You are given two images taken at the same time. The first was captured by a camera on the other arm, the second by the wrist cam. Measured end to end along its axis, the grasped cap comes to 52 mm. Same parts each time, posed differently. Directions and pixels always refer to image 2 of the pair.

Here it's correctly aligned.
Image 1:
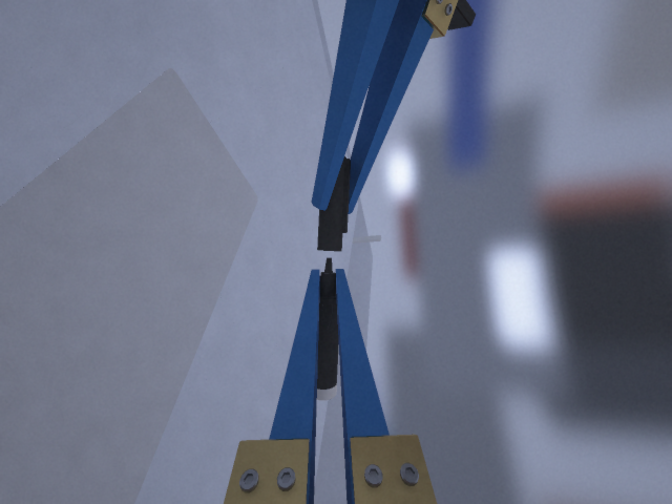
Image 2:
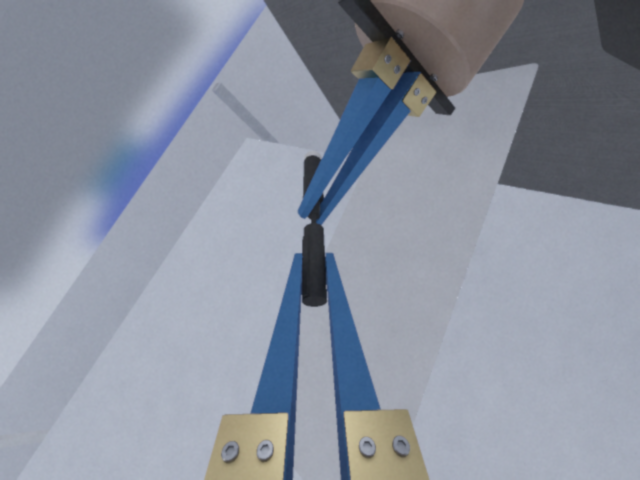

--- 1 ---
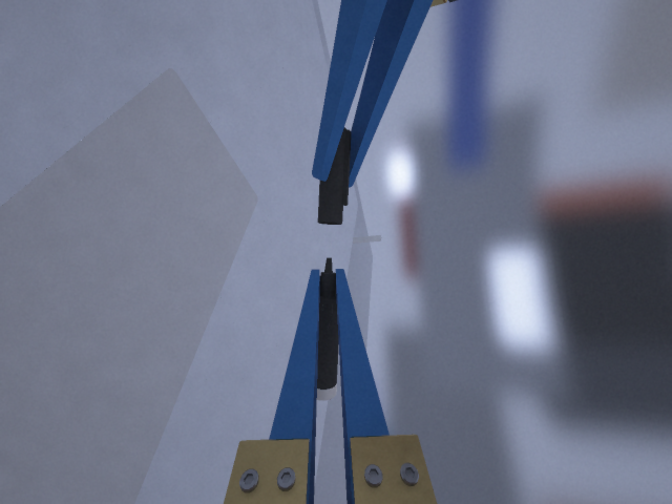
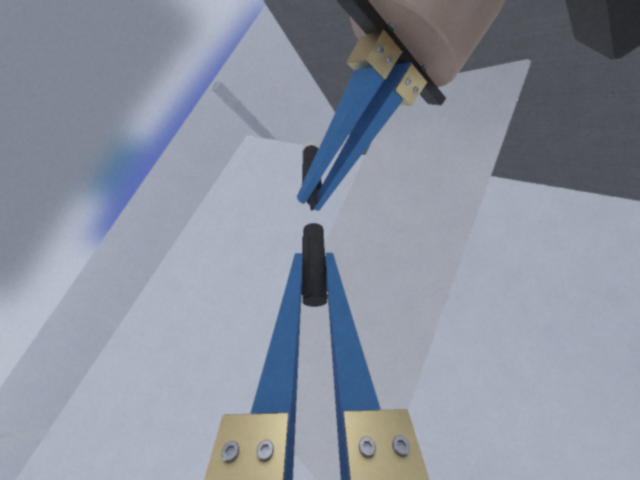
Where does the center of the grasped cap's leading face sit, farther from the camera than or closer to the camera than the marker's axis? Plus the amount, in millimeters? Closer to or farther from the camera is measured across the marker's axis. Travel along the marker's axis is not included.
0 mm
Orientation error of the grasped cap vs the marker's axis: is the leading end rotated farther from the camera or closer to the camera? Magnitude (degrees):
0 deg
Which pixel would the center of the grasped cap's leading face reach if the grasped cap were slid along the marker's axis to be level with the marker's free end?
(313, 209)
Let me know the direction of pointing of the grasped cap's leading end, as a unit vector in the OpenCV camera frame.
[-0.03, -0.79, 0.61]
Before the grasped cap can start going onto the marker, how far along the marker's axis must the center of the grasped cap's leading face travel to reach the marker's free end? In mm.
19 mm

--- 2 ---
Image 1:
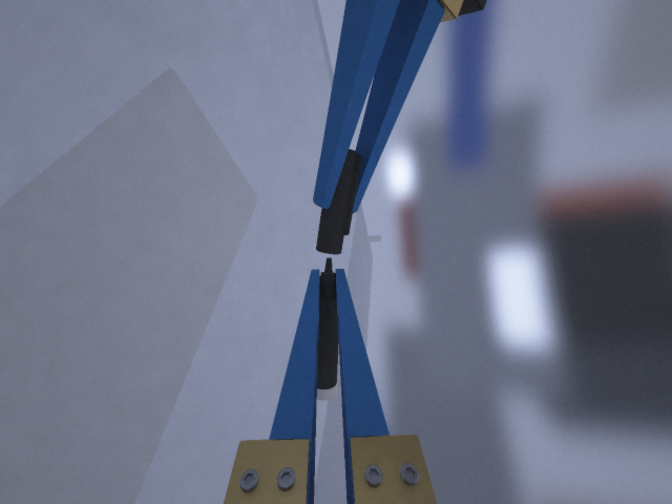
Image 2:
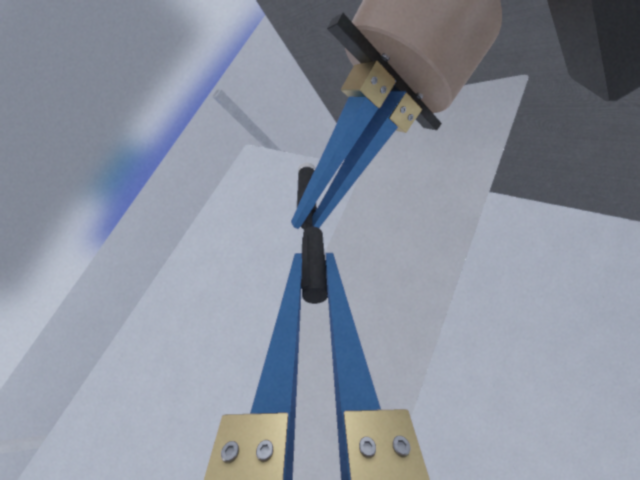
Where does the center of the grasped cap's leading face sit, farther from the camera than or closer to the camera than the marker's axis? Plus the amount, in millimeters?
closer, 5 mm
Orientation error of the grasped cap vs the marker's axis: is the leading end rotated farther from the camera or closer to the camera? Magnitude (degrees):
farther, 11 deg
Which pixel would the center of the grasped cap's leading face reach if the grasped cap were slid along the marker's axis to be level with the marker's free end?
(312, 230)
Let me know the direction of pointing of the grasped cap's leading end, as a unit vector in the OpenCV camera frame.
[-0.05, -0.65, 0.76]
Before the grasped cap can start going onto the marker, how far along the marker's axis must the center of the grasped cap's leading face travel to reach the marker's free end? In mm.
4 mm
